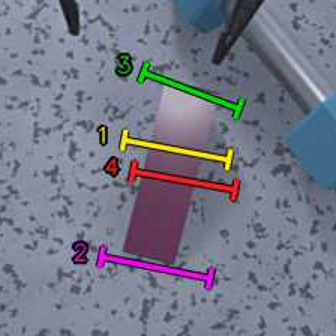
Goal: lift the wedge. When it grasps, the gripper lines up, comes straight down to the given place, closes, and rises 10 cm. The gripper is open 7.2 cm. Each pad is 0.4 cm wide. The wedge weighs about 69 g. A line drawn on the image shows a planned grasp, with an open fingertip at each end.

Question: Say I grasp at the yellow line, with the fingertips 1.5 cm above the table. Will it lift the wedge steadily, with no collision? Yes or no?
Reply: Yes
